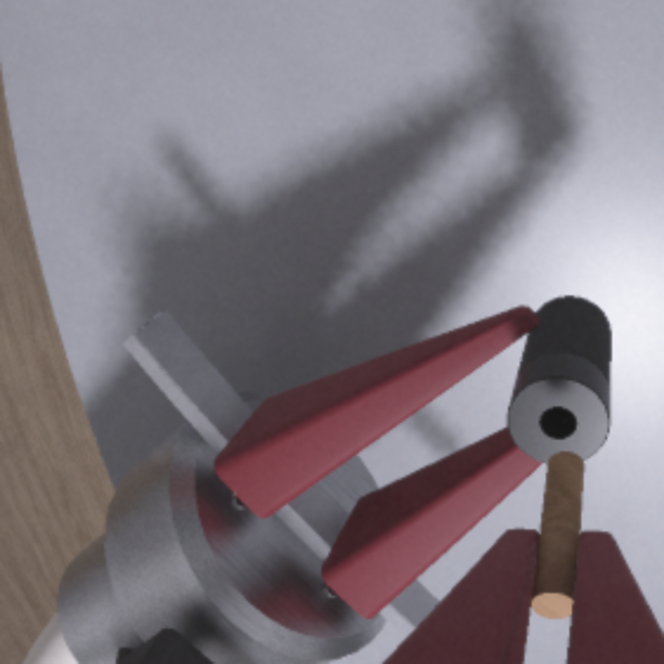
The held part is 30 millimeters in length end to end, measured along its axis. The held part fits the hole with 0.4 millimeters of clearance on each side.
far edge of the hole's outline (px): x=556, y=439
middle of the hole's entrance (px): x=558, y=423
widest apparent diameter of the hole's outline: 38 px
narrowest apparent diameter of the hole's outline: 33 px
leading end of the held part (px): x=566, y=465
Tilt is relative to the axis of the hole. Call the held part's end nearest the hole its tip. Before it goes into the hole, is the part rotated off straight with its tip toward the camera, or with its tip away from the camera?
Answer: It's rotated with its tip toward the camera.
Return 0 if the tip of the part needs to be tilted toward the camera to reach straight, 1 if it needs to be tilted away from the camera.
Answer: 1
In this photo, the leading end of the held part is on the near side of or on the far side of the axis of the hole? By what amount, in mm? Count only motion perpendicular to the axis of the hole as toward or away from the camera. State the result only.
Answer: near side, 0.3 mm
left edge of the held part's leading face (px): x=547, y=463
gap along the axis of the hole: 14.1 mm
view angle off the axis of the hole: 30 degrees
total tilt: 9 degrees
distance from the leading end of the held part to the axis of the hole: 2.3 mm
